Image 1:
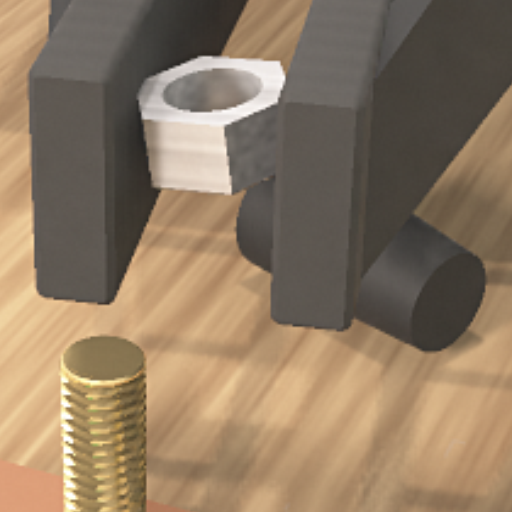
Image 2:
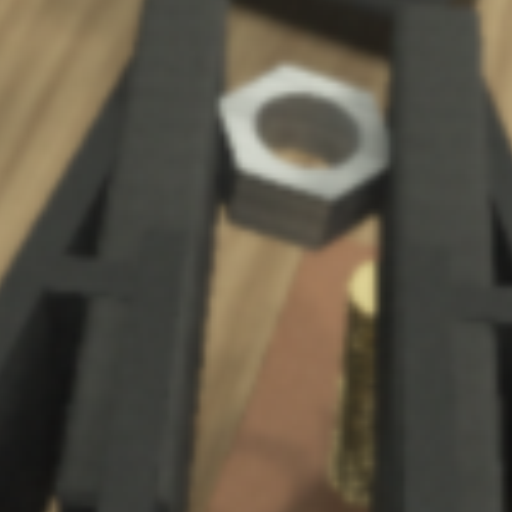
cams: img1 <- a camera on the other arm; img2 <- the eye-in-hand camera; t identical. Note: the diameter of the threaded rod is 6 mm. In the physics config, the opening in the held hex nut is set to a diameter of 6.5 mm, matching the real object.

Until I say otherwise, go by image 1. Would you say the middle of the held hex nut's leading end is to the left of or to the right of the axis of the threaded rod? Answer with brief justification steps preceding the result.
Leading end at (221, 159), threaded rod at (103, 357)
Gap along the axis ≈ 13.7 mm
Pushed straight on, it lands at (218, 333)
Its miss has a component of 114.8 px to the right
Scale that way ≈ 14.64 px/mm
Offset = 114.8 / 14.64 = 7.8 mm
Final answer: right
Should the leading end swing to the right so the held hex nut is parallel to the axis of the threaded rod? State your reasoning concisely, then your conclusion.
Leading end at (221, 159)
10 mm back along its center line: (203, 19)
If it were straight, that would be at (224, 20)
The difference has a component of 20.8 px to the left
At about 15.84 px/mm, that's 20.8 / 15.84 = 1.3 mm
Its upper end leans asin(1.3 / 10) = 7° that way, so its leading end points to the right
Final answer: no
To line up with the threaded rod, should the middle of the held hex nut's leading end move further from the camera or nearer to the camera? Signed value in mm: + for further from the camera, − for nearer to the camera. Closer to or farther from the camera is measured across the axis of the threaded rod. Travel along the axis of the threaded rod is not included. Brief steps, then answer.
Image 1: leading end at (221, 159), threaded rod at (103, 357)
Image 2: leading end at (292, 188), threaded rod at (391, 288)
Let g be the gap along the axis, d the offset away from image 1's camera, and s the offset to the right in image 1
s ≈ 7.8 mm
In image 1 it looks 12.8 mm out along the axis: 0.83 g + 0.56 d - 0.02 s = 12.8
In image 2 it looks 5.3 mm out along the axis: 0.67 g - 0.72 d - 0.21 s = 5.3
Solving: g = 13.6 mm, d = 3.0 mm
Final answer: -3.0
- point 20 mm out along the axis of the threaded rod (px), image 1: (98, 93)
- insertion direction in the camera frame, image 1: [-0.04, 0.86, 0.51]
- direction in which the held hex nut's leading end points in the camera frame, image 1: [0.09, 0.87, 0.49]
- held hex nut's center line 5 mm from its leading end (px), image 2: (307, 131)
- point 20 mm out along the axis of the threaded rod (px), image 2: (417, 70)
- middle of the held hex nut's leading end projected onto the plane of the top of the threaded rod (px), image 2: (283, 332)
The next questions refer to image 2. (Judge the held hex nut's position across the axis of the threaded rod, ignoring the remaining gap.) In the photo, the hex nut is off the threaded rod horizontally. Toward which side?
The left side
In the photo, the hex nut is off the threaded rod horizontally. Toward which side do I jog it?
The right side
